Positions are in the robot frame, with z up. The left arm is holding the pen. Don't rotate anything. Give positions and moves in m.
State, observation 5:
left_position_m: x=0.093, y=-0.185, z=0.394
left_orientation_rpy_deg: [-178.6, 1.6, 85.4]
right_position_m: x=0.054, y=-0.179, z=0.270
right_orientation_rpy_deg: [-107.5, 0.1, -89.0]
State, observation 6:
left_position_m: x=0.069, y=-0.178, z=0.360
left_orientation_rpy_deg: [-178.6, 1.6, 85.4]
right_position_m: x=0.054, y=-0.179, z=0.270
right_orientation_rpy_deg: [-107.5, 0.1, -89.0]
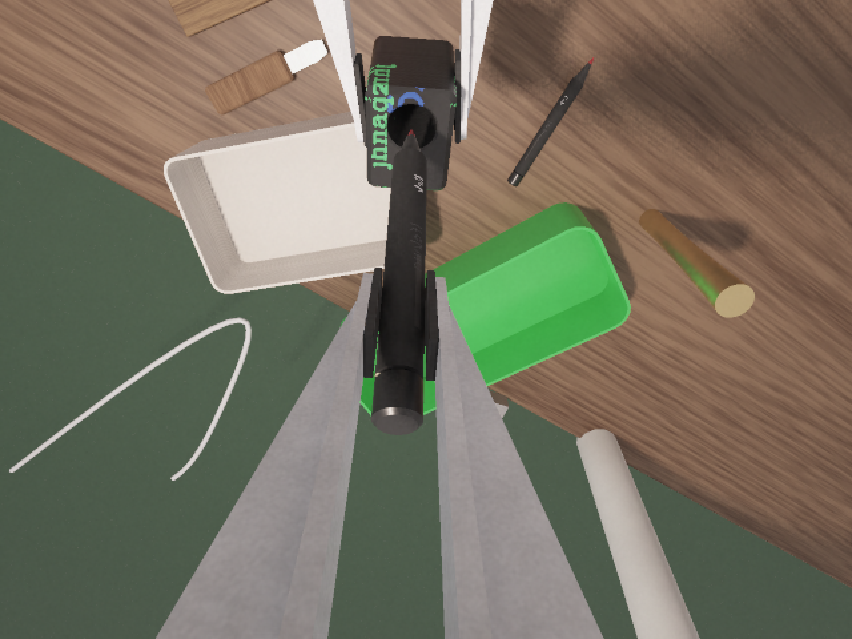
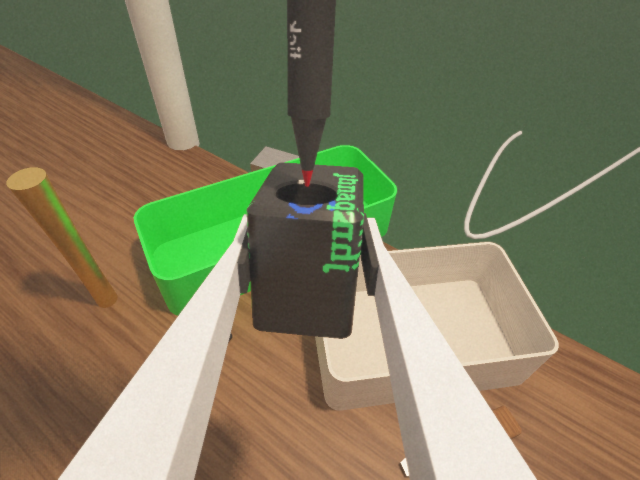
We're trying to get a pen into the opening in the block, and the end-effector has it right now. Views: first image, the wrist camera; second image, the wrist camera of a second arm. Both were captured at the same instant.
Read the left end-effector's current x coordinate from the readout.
0.069
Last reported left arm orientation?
[-178.6, 1.6, 85.4]
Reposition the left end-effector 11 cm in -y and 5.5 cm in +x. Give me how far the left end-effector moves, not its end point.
x=0.055, y=-0.110, z=0.000
